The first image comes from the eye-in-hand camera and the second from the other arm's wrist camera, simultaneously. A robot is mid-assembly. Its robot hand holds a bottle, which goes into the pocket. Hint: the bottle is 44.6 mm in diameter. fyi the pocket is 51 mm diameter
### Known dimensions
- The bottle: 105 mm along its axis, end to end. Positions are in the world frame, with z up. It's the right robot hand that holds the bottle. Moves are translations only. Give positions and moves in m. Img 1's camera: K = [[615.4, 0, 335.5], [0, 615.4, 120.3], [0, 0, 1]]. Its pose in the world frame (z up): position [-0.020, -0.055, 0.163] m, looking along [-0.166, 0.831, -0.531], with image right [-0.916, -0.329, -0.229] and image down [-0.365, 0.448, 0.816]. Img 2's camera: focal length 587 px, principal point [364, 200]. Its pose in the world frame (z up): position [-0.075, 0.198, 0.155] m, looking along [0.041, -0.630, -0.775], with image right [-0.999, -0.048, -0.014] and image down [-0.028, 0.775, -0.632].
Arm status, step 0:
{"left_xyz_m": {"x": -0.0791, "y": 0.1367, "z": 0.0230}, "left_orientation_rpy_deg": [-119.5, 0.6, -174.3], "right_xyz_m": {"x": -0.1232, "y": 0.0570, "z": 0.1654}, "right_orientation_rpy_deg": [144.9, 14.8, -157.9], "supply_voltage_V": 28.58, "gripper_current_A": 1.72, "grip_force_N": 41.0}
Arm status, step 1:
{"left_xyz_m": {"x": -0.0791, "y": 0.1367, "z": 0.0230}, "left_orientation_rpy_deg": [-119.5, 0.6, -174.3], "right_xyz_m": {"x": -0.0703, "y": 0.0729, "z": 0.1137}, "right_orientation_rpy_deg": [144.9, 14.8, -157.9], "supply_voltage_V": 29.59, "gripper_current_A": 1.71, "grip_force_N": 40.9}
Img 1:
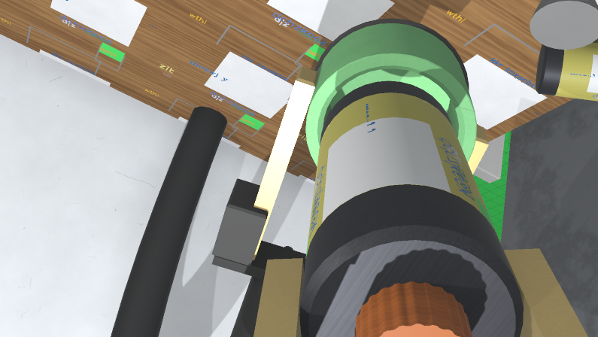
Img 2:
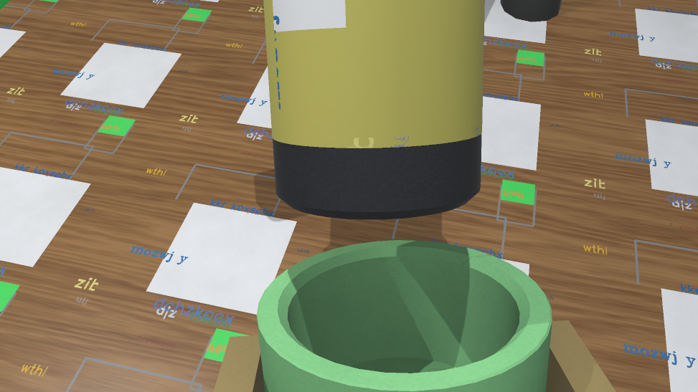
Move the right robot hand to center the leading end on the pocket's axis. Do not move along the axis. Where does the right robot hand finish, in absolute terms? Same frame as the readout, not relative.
{"x": -0.0754, "y": 0.0788, "z": 0.1175}
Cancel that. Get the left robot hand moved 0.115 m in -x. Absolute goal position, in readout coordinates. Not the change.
{"x": -0.1941, "y": 0.1367, "z": 0.0230}
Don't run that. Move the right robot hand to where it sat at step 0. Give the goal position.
{"x": -0.1232, "y": 0.0570, "z": 0.1654}
